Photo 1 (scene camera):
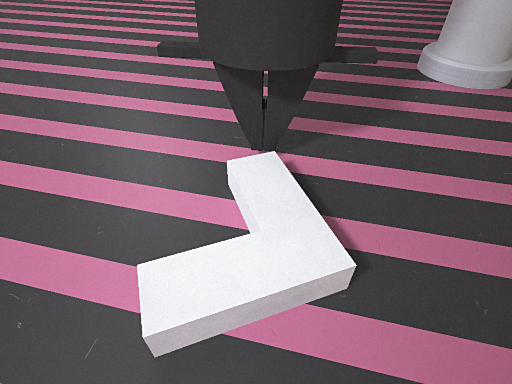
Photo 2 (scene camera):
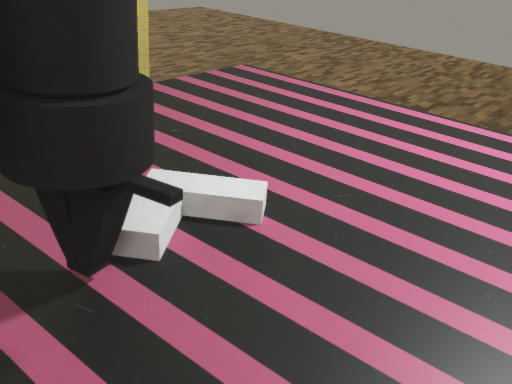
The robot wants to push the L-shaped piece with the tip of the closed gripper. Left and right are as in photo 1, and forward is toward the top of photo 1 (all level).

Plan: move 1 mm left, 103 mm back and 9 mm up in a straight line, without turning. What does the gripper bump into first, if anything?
The L-shaped piece
